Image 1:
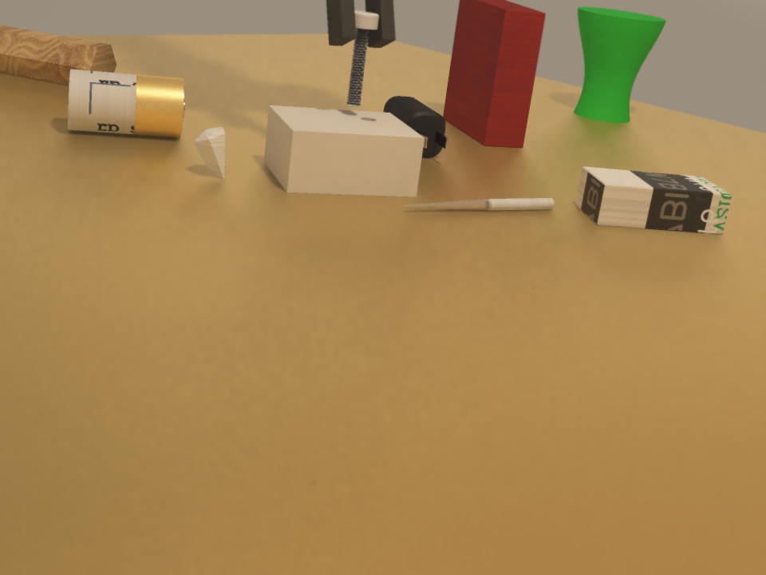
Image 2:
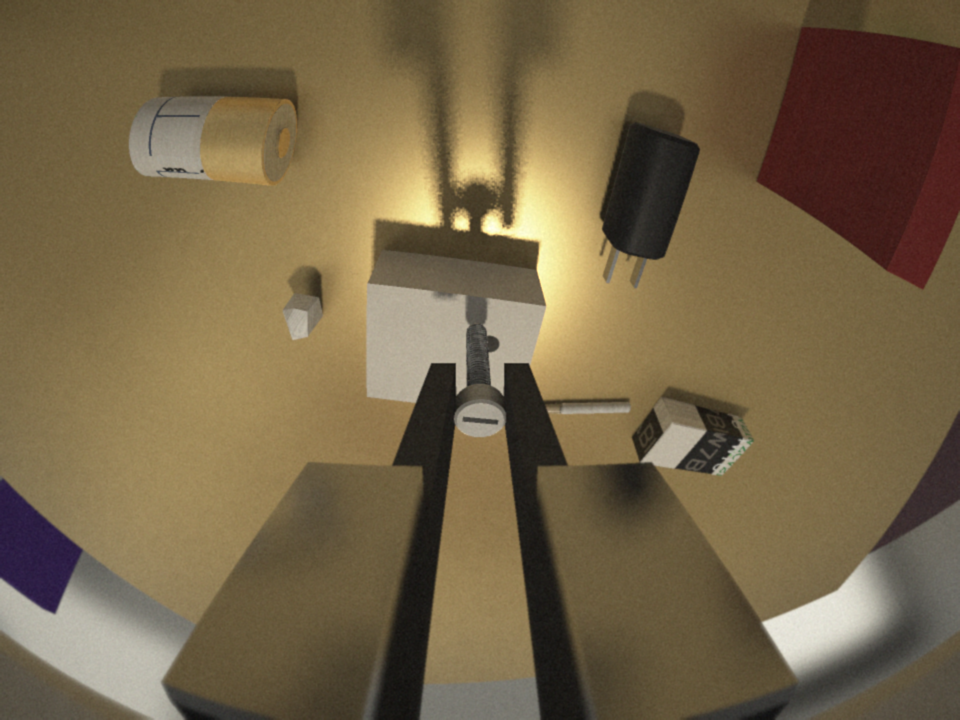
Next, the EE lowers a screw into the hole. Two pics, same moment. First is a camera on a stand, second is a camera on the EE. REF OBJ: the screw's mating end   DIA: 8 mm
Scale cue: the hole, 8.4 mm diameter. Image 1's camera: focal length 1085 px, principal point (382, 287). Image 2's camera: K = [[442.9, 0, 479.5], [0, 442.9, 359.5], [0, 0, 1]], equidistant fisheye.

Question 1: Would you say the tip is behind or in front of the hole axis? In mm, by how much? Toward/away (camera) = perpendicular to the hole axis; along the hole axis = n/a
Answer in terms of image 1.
6 mm behind
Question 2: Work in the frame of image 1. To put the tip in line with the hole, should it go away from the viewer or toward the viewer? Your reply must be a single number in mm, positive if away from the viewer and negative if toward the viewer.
-6
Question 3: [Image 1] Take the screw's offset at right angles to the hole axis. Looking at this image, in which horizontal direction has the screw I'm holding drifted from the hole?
To the left.
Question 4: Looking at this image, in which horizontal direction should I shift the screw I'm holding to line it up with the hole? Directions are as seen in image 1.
To the right.
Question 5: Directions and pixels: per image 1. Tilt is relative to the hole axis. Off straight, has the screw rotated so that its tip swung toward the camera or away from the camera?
Toward the camera
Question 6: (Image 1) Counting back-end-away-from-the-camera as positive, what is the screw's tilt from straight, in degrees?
3 degrees
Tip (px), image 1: (353, 105)
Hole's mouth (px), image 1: (368, 119)
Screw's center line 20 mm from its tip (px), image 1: (358, 67)
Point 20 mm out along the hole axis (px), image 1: (373, 81)
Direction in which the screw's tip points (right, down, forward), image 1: [-0.13, 0.95, 0.30]
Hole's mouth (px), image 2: (489, 344)
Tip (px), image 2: (476, 331)
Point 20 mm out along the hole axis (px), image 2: (490, 376)
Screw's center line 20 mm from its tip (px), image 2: (477, 363)
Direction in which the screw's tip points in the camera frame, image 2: [-0.03, -0.58, 0.81]
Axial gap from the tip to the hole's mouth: 5 mm
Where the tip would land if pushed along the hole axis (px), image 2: (476, 324)
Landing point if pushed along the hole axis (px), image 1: (352, 115)
